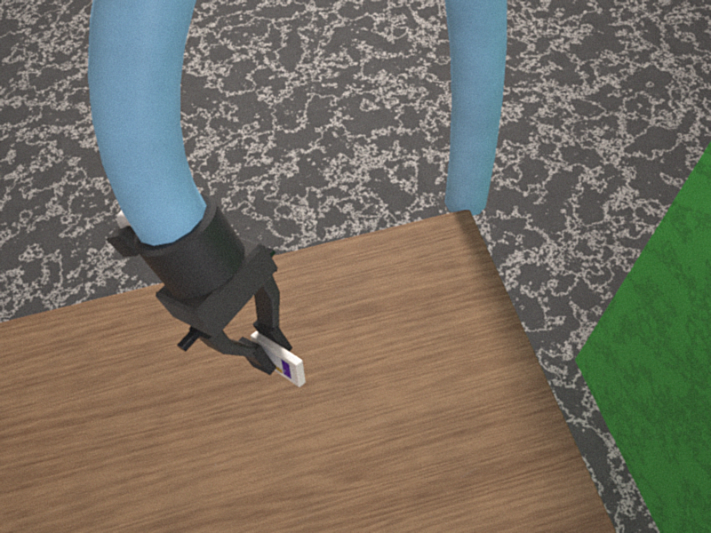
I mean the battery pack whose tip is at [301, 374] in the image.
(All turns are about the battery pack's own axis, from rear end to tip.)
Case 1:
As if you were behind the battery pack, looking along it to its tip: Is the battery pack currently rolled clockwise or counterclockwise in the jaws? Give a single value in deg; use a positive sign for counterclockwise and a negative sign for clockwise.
15

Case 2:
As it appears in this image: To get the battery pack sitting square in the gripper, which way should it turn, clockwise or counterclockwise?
counterclockwise
